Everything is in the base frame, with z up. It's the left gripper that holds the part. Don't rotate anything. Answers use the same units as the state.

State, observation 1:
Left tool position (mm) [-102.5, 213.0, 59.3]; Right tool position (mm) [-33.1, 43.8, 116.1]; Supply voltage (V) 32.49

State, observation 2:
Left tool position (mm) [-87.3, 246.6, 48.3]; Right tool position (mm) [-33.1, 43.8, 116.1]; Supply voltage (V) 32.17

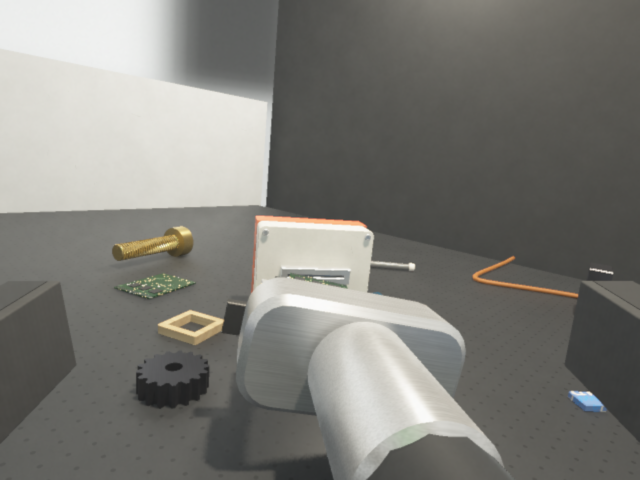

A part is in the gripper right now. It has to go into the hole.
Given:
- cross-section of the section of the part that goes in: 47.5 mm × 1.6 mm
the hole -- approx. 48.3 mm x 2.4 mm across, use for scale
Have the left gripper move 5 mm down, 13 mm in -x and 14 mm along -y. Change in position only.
[-13.0, -14.0, -5.0]
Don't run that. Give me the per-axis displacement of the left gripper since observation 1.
[15.2, 33.6, -11.0]
